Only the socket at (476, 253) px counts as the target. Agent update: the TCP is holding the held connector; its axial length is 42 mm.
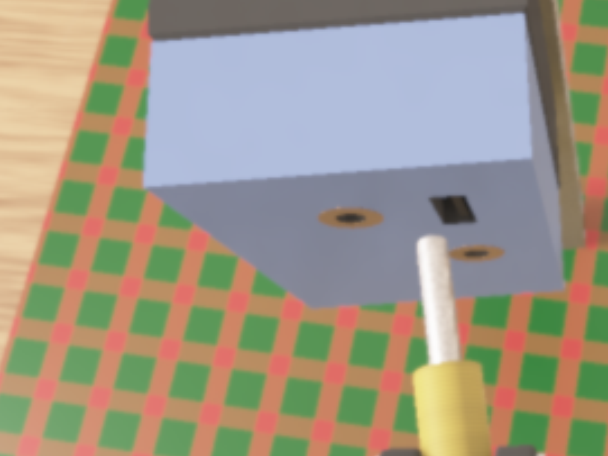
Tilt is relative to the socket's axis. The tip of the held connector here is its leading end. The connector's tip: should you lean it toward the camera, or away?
toward
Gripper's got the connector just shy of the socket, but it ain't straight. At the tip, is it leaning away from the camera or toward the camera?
Away
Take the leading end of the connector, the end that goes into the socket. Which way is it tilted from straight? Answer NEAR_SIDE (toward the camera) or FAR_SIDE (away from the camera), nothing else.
FAR_SIDE
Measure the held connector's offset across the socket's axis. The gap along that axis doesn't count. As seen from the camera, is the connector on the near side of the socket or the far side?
near
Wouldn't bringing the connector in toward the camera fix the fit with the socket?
No
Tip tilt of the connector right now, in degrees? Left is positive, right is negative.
+5°
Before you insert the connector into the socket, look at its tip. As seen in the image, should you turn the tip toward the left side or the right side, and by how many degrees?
The right side, 5 degrees
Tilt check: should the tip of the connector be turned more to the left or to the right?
right
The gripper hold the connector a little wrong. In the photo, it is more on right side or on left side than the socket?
Left side
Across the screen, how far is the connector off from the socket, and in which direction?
6.5 mm to the left
